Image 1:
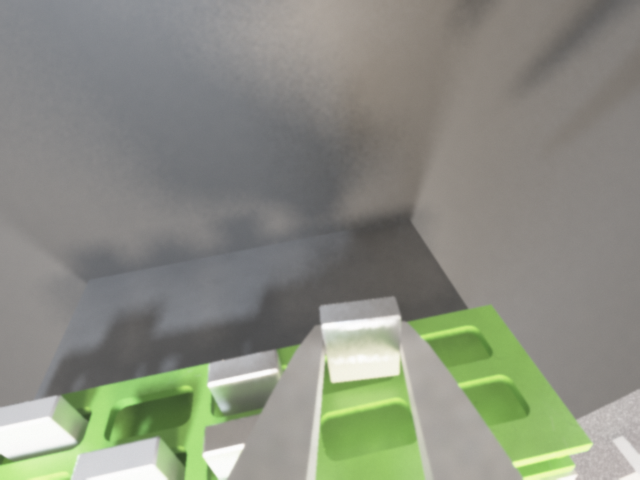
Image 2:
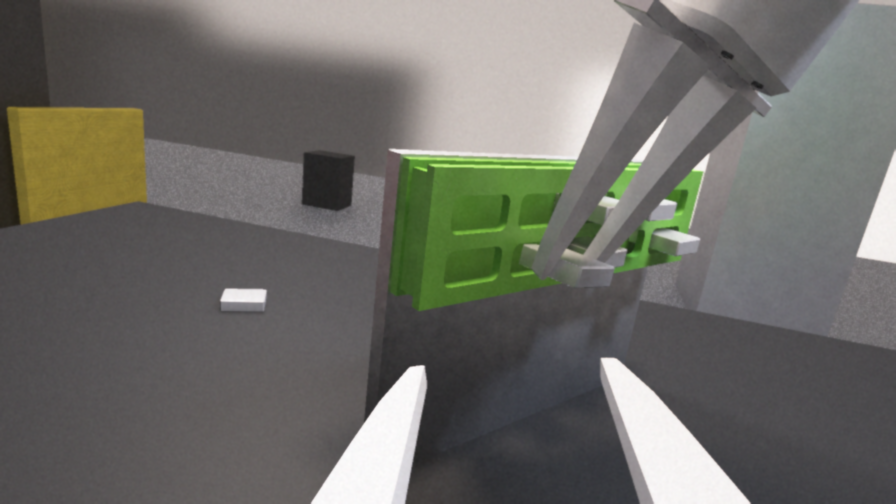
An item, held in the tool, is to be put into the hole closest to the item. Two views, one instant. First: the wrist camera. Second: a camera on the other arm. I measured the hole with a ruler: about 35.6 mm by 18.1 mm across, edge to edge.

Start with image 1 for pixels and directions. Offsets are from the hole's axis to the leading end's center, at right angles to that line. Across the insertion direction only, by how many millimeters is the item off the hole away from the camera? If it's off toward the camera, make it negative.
-3.2 mm
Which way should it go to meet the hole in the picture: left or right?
Left
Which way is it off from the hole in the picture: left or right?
Right
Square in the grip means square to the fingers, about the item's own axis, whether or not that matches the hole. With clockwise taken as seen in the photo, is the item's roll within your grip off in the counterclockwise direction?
Yes
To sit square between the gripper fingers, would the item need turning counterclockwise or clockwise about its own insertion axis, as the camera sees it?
Clockwise
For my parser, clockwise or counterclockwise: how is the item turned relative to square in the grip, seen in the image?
counterclockwise
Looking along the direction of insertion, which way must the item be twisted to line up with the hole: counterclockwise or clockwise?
counterclockwise
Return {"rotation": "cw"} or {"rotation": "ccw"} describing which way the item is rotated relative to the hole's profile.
{"rotation": "cw"}
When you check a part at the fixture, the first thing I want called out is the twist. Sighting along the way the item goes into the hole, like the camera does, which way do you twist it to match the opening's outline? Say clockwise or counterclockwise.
counterclockwise
